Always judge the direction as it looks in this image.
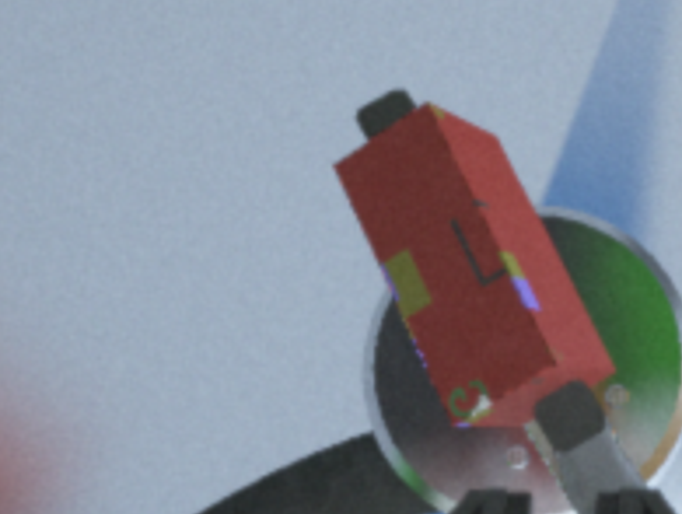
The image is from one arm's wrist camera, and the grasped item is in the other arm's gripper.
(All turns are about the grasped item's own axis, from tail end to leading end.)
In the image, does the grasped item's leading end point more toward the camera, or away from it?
toward

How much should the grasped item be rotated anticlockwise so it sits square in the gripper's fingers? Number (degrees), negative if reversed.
+4
